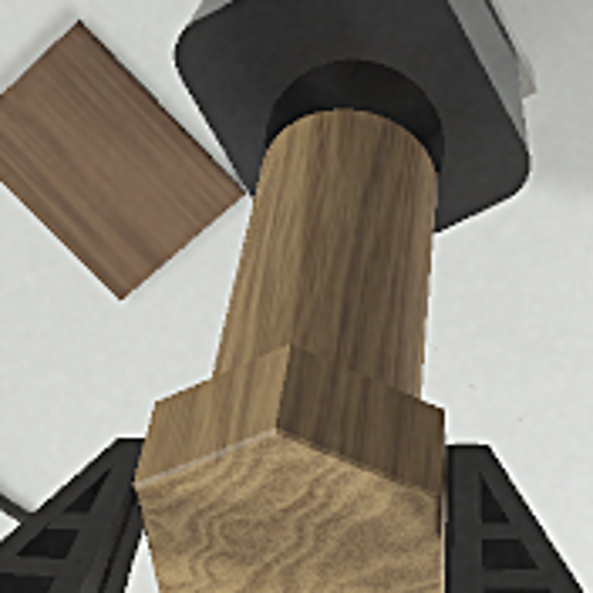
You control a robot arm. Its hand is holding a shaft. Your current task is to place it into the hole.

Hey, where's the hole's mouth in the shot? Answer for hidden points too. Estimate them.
x=354, y=145
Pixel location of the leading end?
x=349, y=177
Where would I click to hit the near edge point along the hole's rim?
x=370, y=61
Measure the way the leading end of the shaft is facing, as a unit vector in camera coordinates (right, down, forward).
[0.03, -0.53, 0.85]
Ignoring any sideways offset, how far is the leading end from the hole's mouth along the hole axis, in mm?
9.3 mm
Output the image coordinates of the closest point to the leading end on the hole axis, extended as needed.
x=351, y=164
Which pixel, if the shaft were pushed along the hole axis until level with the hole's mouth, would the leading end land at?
x=353, y=158
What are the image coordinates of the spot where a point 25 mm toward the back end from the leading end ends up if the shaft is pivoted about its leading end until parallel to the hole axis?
x=339, y=235
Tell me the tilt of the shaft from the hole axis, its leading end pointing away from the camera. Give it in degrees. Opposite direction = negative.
-14.2
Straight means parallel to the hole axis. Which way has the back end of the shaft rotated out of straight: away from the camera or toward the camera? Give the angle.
Away from the camera, 14.2°
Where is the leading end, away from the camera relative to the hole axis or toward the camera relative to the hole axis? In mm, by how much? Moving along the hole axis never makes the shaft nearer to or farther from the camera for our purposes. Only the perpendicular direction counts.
2.3 mm away
